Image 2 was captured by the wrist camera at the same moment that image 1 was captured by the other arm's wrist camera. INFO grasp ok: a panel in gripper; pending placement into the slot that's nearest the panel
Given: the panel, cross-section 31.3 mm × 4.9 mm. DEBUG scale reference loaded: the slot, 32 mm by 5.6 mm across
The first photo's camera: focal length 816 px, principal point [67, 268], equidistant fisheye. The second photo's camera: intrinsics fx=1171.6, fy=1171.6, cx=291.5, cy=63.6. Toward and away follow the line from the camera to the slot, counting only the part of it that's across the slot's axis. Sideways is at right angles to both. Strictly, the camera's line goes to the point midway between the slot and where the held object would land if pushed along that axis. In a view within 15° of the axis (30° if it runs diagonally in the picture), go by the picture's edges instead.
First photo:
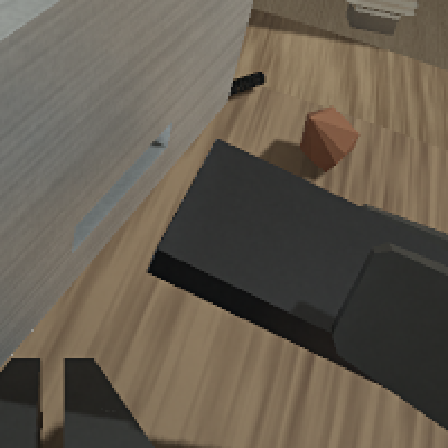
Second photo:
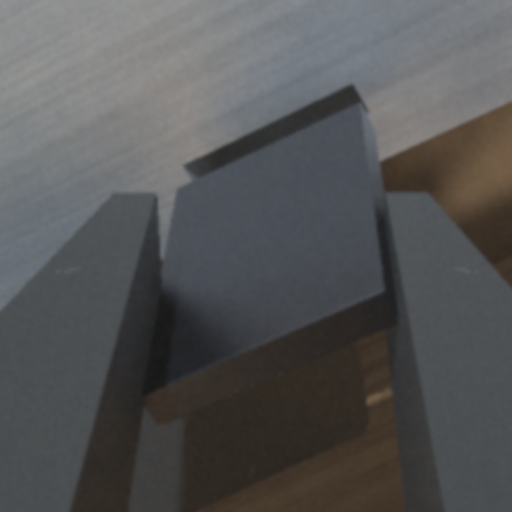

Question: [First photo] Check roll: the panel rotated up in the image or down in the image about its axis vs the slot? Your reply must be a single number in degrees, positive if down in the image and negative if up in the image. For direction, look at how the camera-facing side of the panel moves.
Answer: -3
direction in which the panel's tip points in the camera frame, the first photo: [-0.89, -0.43, 0.15]
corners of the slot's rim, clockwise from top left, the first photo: [173, 120], [167, 146], [71, 254], [75, 226]
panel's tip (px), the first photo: [184, 199]
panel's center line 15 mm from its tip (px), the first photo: [272, 241]
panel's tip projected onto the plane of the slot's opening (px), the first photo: [132, 175]

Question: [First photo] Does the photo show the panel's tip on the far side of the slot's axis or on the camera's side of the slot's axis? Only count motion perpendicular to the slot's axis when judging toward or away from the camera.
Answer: far side

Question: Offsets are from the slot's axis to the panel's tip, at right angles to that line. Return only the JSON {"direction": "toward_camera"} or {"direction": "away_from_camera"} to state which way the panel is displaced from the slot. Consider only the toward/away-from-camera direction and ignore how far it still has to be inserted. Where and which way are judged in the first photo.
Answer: {"direction": "away_from_camera"}
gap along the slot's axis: 9.2 mm

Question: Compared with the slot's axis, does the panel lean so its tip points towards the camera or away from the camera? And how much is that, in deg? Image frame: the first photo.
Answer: 9 degrees towards

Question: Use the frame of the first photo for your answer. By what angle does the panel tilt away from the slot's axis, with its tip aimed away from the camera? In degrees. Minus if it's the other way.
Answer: -9
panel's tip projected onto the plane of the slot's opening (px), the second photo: [284, 133]

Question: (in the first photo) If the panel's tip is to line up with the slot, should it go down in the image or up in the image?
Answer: down

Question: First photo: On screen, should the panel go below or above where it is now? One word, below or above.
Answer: below
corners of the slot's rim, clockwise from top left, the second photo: [182, 165], [352, 83], [370, 112], [199, 193]

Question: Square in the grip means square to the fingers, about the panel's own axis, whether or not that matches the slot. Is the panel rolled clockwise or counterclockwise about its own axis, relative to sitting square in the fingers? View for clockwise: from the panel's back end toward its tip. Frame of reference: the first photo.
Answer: counterclockwise
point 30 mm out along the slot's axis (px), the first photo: [302, 266]
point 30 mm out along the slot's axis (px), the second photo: [237, 230]
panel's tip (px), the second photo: [274, 158]
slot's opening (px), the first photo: [126, 182]
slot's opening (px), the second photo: [274, 139]

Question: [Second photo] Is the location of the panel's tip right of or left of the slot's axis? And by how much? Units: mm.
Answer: 1.2 mm right

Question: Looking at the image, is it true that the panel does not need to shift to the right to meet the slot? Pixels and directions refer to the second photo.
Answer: Yes
